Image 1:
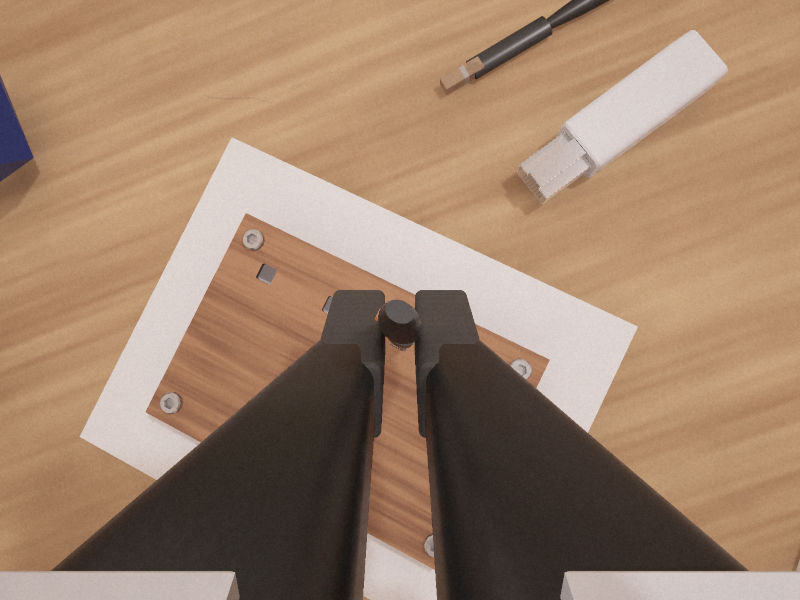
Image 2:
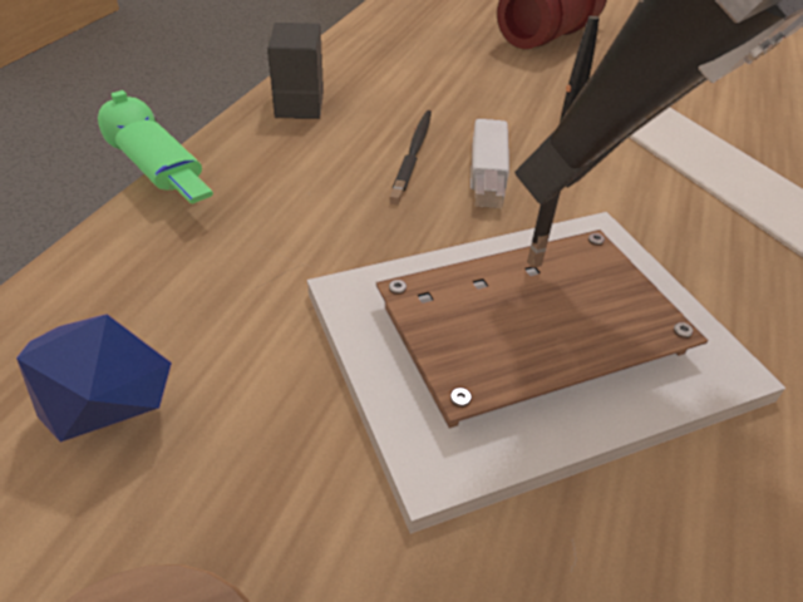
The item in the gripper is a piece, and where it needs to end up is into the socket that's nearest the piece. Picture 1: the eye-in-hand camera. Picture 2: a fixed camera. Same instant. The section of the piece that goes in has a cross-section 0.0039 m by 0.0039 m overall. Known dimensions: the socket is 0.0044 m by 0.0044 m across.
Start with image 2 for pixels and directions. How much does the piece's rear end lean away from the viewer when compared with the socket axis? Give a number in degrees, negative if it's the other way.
5
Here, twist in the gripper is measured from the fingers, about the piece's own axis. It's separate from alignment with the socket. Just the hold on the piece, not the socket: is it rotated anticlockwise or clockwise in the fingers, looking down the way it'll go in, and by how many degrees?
Clockwise, 26°
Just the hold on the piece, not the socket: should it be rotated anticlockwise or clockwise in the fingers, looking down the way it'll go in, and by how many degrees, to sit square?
Anticlockwise, 26°
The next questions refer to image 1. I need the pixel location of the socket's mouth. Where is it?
(400, 340)
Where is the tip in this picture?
(399, 340)
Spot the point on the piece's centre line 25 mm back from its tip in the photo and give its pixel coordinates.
(399, 336)
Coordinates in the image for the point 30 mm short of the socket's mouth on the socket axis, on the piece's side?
(388, 340)
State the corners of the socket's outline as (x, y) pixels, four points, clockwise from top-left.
(396, 328), (412, 336), (404, 352), (389, 344)
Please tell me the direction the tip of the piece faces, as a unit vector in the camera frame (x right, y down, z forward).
[0.00, 0.11, 0.99]
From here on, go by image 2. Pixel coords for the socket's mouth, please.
(532, 270)
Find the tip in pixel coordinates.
(534, 264)
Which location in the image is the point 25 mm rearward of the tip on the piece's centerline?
(550, 198)
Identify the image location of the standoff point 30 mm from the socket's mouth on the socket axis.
(550, 196)
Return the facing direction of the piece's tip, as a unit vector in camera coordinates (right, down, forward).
[-0.07, 0.77, 0.63]
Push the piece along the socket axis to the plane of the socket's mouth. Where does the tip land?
(532, 270)
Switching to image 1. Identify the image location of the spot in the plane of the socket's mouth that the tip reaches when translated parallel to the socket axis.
(400, 340)
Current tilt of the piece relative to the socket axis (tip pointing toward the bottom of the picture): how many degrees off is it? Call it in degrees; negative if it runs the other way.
2
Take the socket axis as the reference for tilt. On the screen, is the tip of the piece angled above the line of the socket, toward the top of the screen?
No
